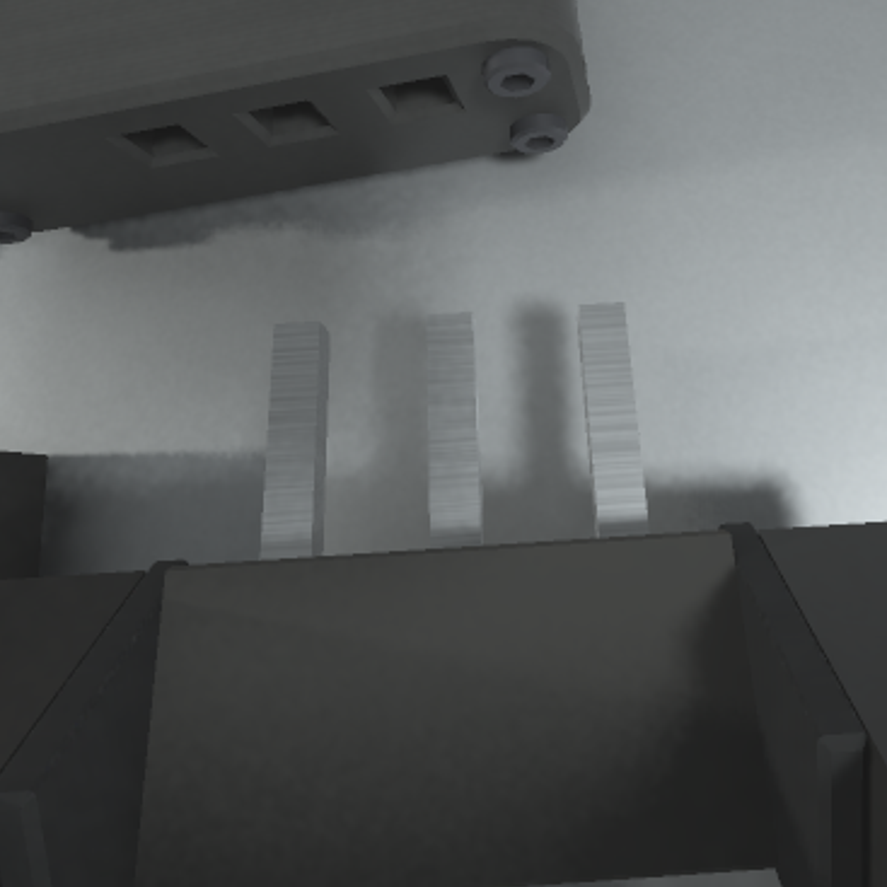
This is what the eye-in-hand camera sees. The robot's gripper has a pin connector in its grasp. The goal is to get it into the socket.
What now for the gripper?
Swing the pin connector's rear end 3° to the right and 2° away from the viewer, pivoting on its leading end. Twist it 9° anticlockwise, as seen from its rear end. Move the pin connector 12.8 mm to the left and 3.2 mm away from the viewer. Then push it straight in.
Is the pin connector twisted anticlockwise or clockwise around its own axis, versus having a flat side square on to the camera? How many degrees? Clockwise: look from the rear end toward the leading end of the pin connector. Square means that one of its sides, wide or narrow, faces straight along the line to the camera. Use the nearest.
Anticlockwise, 5°
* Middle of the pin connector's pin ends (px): (451, 319)
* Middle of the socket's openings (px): (288, 124)
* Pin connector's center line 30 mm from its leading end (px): (463, 753)
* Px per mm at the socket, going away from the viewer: 5.3
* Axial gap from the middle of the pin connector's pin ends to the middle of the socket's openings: 19.6 mm
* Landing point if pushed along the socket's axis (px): (434, 104)
